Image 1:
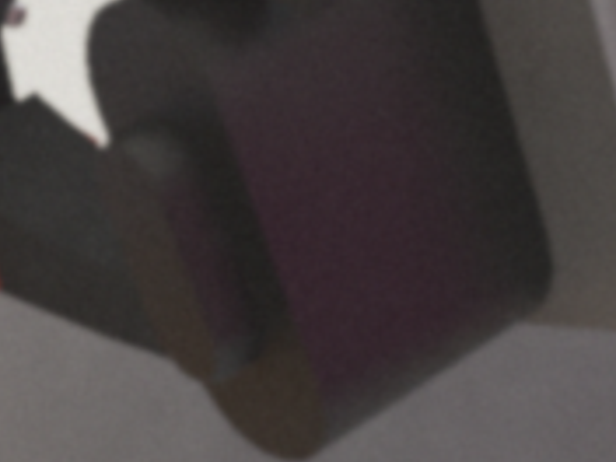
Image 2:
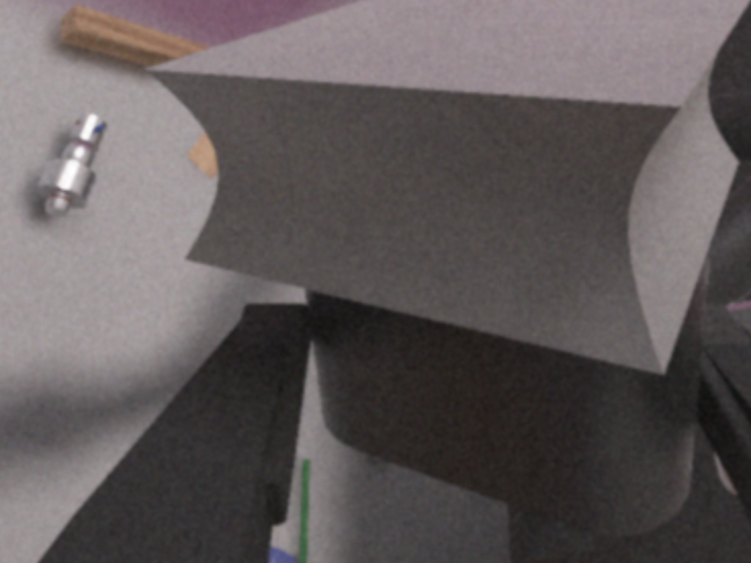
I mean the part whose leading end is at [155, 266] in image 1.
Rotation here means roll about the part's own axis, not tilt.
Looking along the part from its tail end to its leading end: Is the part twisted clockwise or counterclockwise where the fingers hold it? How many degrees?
Clockwise, 31 degrees
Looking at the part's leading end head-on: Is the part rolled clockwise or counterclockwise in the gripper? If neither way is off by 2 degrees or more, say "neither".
Counterclockwise
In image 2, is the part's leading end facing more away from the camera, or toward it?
Away
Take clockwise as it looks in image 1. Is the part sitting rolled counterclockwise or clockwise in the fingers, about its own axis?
Counterclockwise
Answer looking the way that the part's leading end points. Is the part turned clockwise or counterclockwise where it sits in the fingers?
Clockwise
